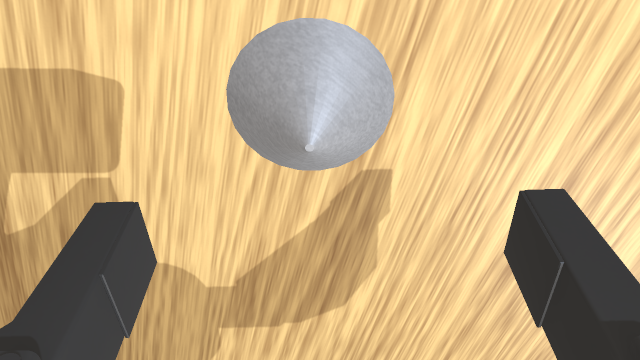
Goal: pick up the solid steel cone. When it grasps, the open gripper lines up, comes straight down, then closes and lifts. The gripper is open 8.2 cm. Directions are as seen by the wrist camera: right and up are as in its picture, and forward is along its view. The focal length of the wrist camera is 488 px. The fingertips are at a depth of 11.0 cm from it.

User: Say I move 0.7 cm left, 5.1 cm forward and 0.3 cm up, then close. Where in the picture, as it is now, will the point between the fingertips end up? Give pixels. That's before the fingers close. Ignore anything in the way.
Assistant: (304, 203)

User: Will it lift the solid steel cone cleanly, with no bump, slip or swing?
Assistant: No.
